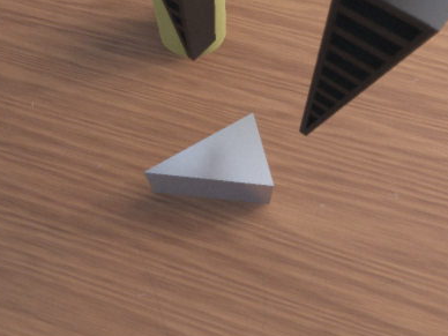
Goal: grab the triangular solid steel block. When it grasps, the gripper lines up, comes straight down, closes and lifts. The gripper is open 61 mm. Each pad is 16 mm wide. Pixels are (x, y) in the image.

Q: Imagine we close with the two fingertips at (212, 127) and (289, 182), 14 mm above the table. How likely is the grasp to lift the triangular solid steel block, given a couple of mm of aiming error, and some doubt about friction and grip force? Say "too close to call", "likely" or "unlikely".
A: too close to call
